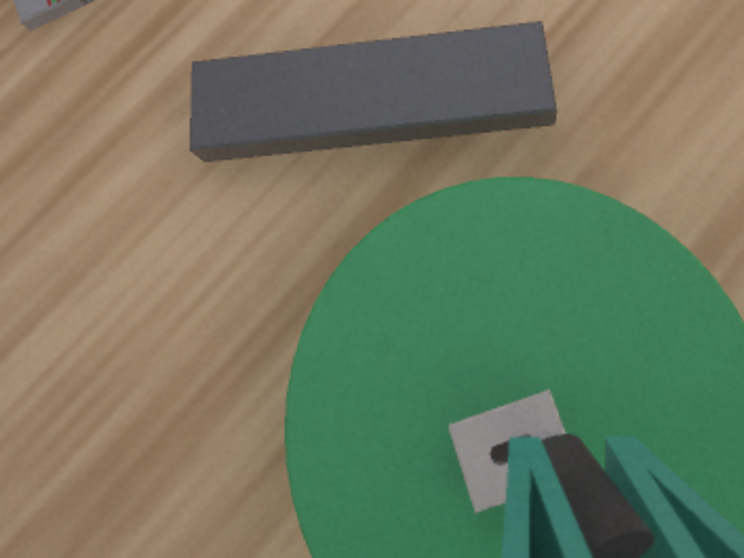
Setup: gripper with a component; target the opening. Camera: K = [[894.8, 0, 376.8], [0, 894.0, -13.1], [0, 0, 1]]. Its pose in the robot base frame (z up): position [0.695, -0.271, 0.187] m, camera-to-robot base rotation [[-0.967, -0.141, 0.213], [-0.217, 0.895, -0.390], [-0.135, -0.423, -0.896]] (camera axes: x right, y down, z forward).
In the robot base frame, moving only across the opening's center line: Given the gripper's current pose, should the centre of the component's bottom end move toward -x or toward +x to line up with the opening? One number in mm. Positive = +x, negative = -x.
3
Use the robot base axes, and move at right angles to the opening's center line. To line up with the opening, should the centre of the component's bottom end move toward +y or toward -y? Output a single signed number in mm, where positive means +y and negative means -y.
2
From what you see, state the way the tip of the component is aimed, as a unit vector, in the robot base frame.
[0.17, -0.13, -0.98]
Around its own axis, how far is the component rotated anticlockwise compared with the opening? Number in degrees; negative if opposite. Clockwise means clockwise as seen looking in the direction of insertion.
2
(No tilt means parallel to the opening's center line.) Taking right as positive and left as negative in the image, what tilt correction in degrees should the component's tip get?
8°
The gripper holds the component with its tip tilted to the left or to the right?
The tip is tilted to the left.
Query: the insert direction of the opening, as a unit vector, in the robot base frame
[0.00, 0.00, -1.00]
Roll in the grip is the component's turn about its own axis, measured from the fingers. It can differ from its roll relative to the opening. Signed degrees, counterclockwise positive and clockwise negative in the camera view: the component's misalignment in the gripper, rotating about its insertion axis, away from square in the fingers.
20°
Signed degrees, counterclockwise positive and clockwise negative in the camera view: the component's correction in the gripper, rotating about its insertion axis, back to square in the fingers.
-20°
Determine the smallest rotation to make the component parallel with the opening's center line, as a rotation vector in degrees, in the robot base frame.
[7, 10, 0]
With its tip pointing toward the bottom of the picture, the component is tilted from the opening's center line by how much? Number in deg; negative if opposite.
-9
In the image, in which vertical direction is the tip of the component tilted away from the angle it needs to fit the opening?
Up
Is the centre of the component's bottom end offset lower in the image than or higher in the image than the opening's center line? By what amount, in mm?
Higher, 1 mm
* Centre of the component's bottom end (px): [536, 443]
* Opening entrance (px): [513, 450]
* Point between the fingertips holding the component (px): [572, 485]
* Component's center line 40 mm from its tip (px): [598, 520]
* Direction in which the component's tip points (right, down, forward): [0.00, 0.28, 0.96]
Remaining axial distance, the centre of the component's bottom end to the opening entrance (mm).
Unclear when looking along the axis: roughly 0 to 13 mm. A side view would settle it.
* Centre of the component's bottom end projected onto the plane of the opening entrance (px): [536, 443]
